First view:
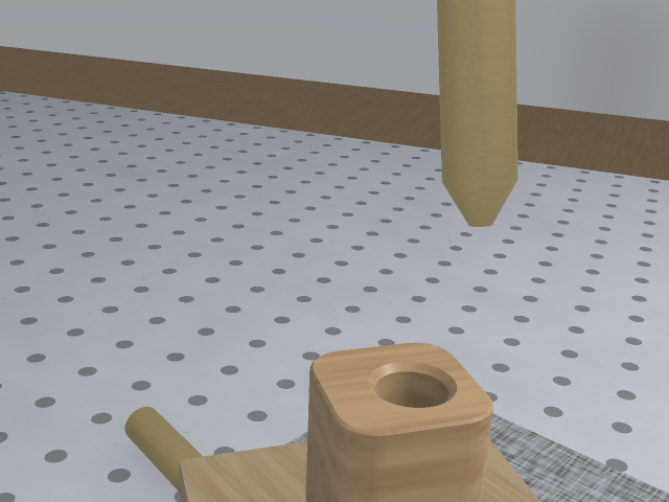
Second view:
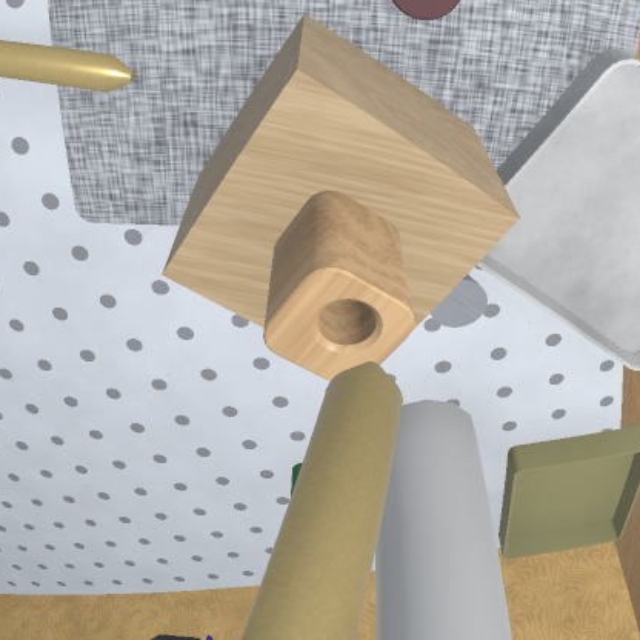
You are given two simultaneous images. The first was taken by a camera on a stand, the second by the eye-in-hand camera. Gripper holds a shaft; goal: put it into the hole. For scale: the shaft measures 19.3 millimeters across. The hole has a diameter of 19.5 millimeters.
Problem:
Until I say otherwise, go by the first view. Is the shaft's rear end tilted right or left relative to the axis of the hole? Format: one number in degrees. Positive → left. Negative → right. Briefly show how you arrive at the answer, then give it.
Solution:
Tip at [480, 225]
50 mm back along its center line: [476, 27]
If it were straight, that would be at [502, 27]
The difference has a component of 25.1 px left
At about 4.15 px/mm, that's 25.1 / 4.15 = 6.0 mm
Its rear end leans asin(6.0 / 50) = 7° that way, so its tip points right
Answer: 7
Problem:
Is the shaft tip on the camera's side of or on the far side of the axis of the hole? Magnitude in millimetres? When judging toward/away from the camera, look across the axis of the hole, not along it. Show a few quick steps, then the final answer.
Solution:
The first view: tip at [480, 225], hole at [412, 383]
The second view: tip at [371, 370], hole at [347, 327]
Let g be the gap along the axis, d the offset away from the first view's camera, and s the offset to the right in the first view
s ≈ 13.6 mm
In the first view it looks 42.3 mm out along the axis: 0.86 g + 0.51 d - 0.02 s = 42.3
In the second view it looks 11.8 mm out along the axis: 0.64 g - 0.69 d - 0.34 s = 11.8
Solving: g = 41.0 mm, d = 14.3 mm
Answer: Far side, 14.3 mm
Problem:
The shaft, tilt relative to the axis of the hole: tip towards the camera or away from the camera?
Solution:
Towards
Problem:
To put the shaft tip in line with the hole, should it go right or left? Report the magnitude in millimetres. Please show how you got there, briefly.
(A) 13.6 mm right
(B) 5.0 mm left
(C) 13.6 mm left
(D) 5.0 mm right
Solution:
Tip at [480, 225], hole at [412, 383]
Gap along the axis ≈ 41.0 mm
Pushed straight in, it lands at [465, 363]
Its miss has a component of 50.7 px right
Scale that way ≈ 3.72 px/mm
Offset = 50.7 / 3.72 = 13.6 mm
Answer: C
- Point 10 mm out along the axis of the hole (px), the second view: [347, 347]
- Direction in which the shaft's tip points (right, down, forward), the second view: [0.25, -0.47, 0.85]
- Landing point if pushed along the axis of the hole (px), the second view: [364, 280]
